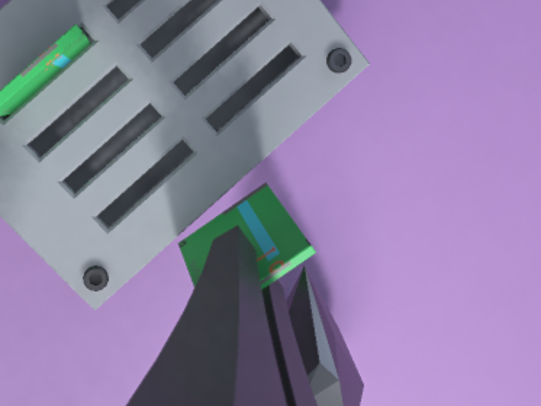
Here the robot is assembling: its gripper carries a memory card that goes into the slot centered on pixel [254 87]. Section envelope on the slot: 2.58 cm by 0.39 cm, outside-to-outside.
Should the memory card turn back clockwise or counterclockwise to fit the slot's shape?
counterclockwise
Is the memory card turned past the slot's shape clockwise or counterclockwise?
clockwise
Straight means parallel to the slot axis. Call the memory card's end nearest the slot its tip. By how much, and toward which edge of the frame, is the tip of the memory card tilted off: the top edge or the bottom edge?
15.4° toward the top edge
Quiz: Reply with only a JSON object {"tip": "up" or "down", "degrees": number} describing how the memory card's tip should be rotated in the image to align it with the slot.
{"tip": "down", "degrees": 15.4}
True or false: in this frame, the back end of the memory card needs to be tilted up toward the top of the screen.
True
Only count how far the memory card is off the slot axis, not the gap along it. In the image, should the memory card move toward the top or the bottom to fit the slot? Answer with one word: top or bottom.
top
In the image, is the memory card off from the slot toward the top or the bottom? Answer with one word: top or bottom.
bottom
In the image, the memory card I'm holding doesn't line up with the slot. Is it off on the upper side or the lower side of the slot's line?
lower
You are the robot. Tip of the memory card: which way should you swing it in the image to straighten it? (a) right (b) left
a
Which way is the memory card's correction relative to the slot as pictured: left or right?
Right
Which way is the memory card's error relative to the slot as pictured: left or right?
Left
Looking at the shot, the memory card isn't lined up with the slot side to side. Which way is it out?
Left
